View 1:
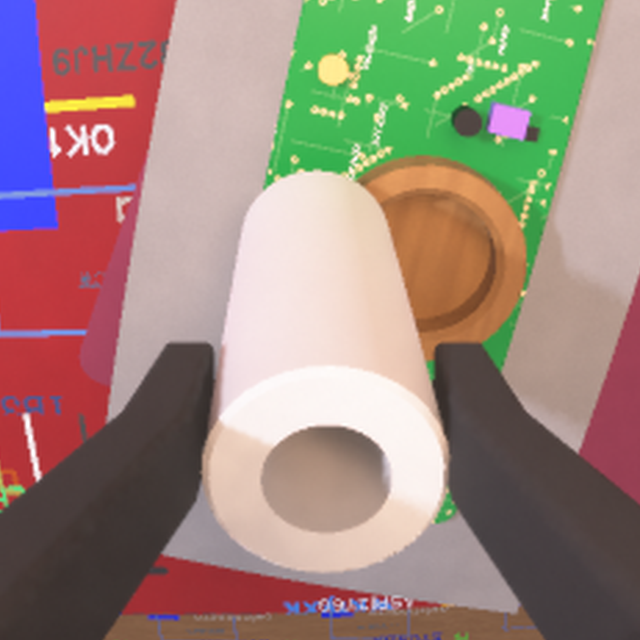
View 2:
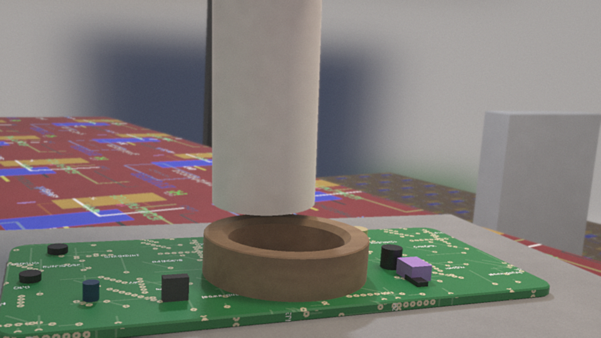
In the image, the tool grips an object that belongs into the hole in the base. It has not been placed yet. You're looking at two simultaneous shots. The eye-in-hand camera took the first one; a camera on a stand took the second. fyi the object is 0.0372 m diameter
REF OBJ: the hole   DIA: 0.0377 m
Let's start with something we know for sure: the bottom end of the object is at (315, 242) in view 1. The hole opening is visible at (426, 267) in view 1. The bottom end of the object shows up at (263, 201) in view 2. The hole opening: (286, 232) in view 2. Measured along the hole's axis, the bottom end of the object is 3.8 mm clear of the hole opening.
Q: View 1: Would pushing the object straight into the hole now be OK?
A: Not yet. Tilt the object's tail end 3 degrees toward the viewer, pivoting on its tip. Shift the object 2.7 cm to the right and 1.2 cm away from the viewer. Then slide it straight in.

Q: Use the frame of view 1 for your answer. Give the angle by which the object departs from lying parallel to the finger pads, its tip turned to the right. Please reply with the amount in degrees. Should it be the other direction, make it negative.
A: -1
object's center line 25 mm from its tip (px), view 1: (317, 279)
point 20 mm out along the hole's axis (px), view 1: (434, 293)
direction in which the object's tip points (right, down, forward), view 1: [-0.02, -0.34, 0.94]
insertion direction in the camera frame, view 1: [0.00, -0.29, 0.96]
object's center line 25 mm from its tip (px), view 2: (264, 133)
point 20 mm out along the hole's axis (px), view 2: (290, 171)
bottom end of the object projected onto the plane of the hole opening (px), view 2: (263, 211)
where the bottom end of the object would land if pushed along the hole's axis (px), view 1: (315, 238)

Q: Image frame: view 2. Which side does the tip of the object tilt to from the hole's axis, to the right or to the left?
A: right

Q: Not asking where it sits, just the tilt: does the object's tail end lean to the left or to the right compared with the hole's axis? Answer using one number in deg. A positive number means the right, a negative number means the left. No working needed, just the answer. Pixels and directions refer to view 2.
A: -2
